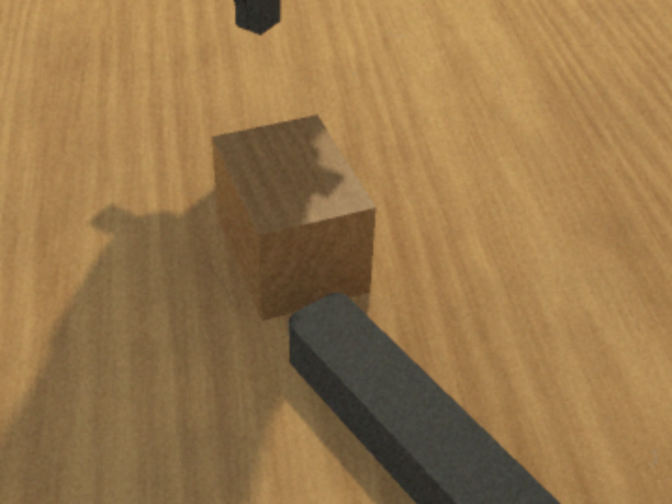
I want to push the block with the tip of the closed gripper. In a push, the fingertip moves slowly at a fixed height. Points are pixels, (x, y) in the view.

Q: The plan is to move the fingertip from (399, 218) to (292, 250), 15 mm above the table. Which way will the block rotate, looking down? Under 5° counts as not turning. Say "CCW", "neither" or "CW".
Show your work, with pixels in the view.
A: In the view, it goes mostly left.
The center of mass is at (290, 214). Projected to the push's height, it's at (290, 227).
The push's line passes below the center of mass.
Pushing left, below the center of mass, turns it clockwise.
Answer: CW
